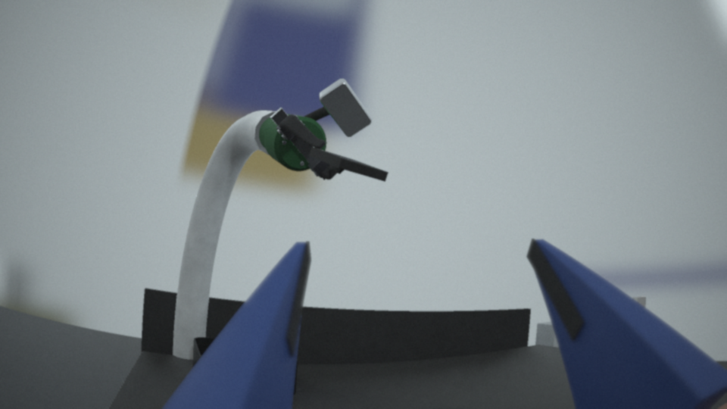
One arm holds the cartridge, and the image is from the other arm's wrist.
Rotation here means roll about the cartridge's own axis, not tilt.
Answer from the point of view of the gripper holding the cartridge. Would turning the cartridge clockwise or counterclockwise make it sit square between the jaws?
counterclockwise
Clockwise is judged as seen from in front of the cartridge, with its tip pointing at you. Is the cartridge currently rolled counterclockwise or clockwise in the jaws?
counterclockwise
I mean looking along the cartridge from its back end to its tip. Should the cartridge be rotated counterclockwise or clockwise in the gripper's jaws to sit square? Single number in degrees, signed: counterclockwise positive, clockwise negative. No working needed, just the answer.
+32
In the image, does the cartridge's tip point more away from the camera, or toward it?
toward
